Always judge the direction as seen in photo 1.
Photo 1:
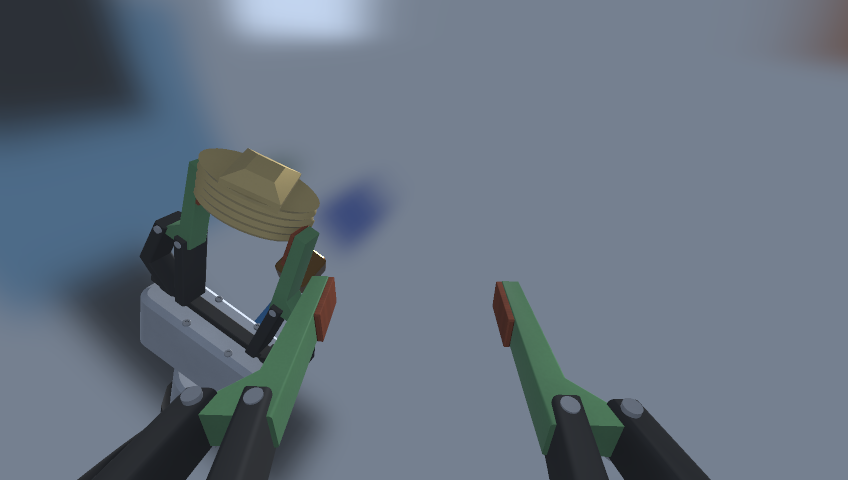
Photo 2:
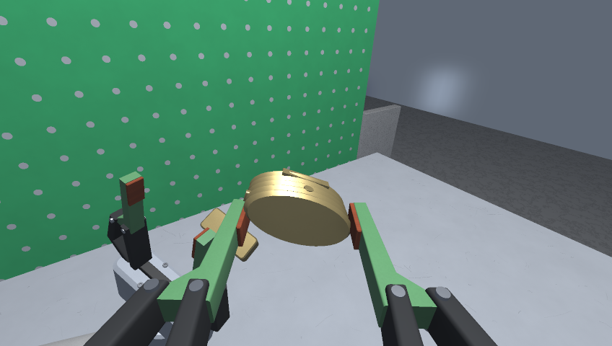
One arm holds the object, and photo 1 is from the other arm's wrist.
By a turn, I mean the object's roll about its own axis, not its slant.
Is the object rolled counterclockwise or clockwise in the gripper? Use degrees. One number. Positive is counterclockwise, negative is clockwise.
19

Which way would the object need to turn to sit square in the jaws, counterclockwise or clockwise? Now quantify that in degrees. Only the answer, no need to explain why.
19 deg clockwise
